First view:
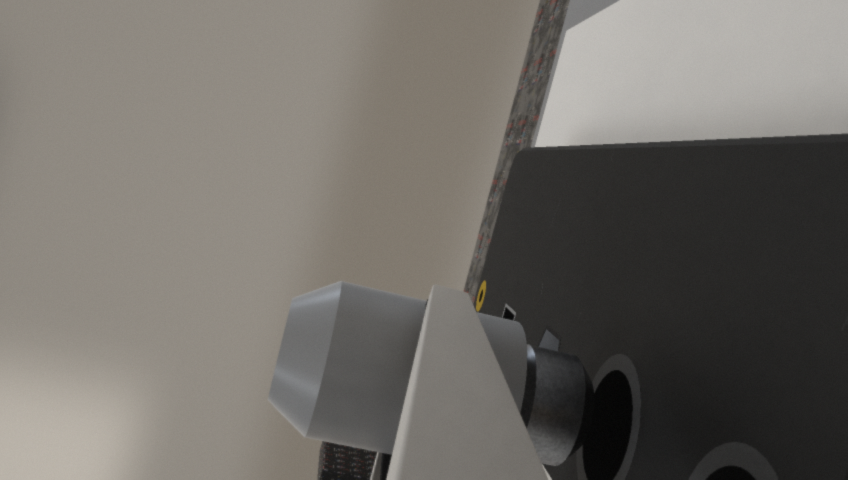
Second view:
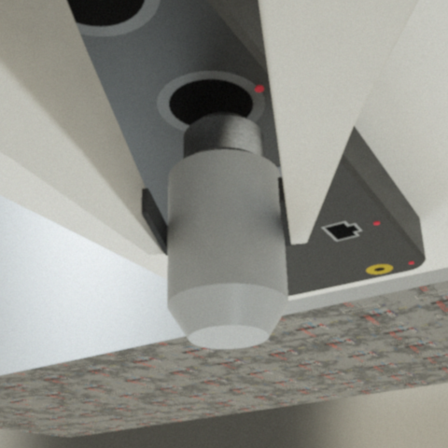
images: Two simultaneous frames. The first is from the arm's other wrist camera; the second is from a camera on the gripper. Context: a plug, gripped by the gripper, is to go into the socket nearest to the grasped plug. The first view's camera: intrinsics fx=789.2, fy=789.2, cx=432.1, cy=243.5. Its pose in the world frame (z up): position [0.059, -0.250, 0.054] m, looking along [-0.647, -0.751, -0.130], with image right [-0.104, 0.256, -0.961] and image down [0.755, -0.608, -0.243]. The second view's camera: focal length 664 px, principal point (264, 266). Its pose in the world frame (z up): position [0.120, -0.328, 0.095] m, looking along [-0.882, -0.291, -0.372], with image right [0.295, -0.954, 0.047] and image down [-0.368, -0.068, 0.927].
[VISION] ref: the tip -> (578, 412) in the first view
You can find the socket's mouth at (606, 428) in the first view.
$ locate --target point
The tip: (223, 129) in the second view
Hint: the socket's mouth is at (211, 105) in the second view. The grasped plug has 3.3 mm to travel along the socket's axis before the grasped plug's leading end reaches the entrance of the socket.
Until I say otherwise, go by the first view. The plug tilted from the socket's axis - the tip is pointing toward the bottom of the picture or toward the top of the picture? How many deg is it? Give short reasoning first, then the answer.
Tip at (578, 412)
50 mm back along its center line: (288, 350)
If it were straight, that would be at (289, 346)
The difference has a component of 4.1 px toward the bottom of the picture
At about 6.26 px/mm, that's 4.1 / 6.26 = 0.7 mm
Its rear end leans asin(0.7 / 50) = 1° that way, so its tip points toward the top of the picture
Final answer: Up, 1°
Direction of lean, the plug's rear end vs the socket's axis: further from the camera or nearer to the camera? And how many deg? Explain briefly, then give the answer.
If it were straight, the plug would be seen about 70° from end-on
It's seen about 69° from end-on
Its rear end leans 70 - 69 = 1° nearer to the camera, so its tip points further from the camera
Final answer: Nearer, 1°
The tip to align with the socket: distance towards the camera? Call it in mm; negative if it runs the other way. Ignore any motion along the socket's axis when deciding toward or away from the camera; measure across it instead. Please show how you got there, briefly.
The first view: tip at (578, 412), socket at (606, 428)
The second view: tip at (223, 129), socket at (211, 105)
Let g be the gap along the axis, d the offset away from the first view's camera, and s the offset downward in the first view
s ≈ -1.5 mm
In the first view it looks 5.0 mm out along the axis: 0.93 g + 0.38 d = 5.0
In the second view it looks 2.7 mm across the axis (right is positive): 0.71 d + 0.7 s = 2.7
Solving: g = 3.2 mm, d = 5.3 mm
Final answer: 5.3
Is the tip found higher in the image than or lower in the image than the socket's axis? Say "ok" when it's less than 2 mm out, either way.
ok
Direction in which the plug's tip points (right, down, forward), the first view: [0.96, 0.23, 0.15]
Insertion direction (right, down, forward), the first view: [0.96, 0.24, 0.13]
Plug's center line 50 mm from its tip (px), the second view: (228, 331)
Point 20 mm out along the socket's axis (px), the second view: (212, 181)
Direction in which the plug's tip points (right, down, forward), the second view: [-0.05, -0.92, 0.39]
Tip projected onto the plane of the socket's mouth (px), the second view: (223, 117)
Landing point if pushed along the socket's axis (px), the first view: (596, 416)
